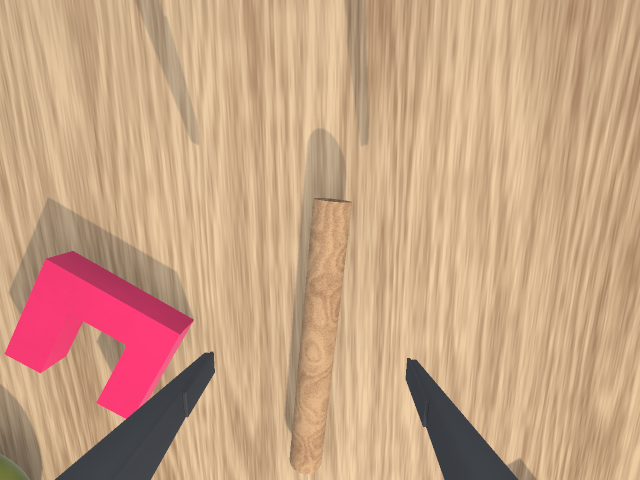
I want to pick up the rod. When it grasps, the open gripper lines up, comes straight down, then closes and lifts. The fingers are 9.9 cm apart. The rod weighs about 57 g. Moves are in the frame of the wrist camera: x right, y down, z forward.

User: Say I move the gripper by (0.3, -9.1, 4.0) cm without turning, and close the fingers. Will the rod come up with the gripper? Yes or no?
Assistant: Yes

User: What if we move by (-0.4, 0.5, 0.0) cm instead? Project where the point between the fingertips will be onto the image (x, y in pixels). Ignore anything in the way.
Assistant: (300, 373)

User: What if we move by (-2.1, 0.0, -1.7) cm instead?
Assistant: (261, 380)
